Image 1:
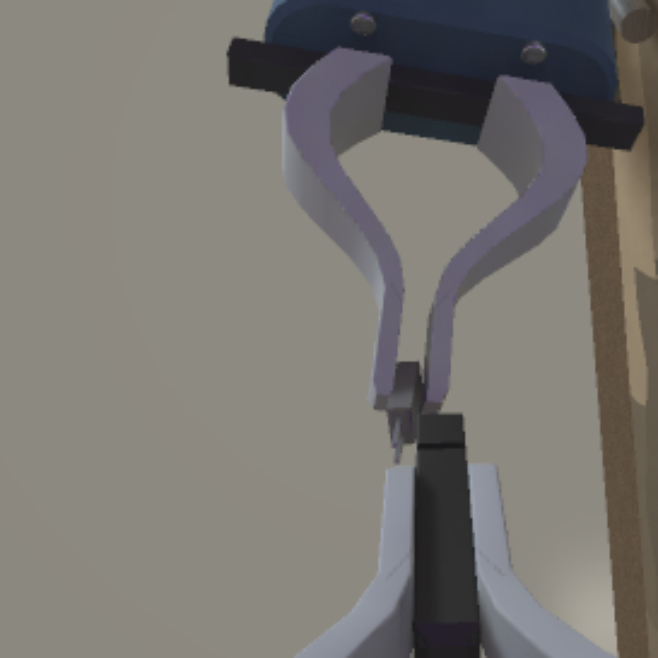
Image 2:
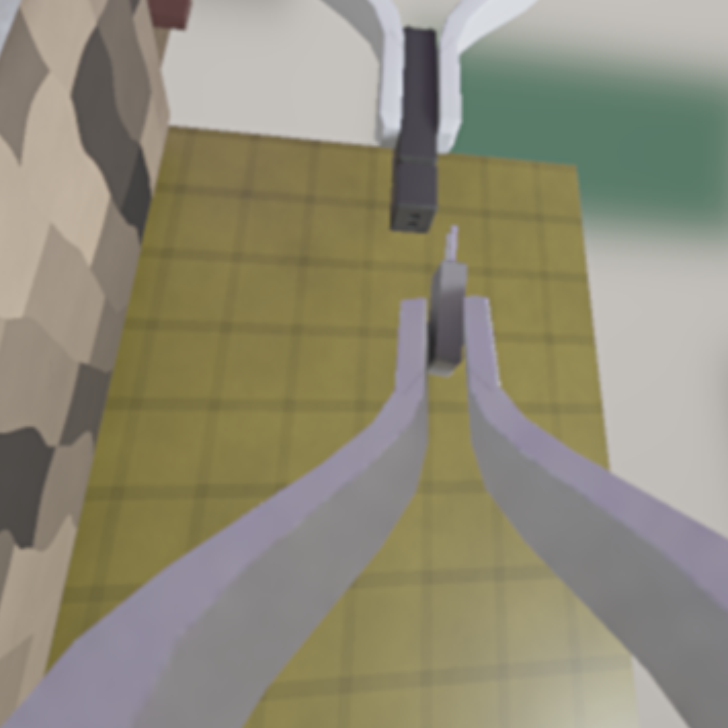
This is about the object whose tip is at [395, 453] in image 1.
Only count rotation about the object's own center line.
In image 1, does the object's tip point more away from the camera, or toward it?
toward
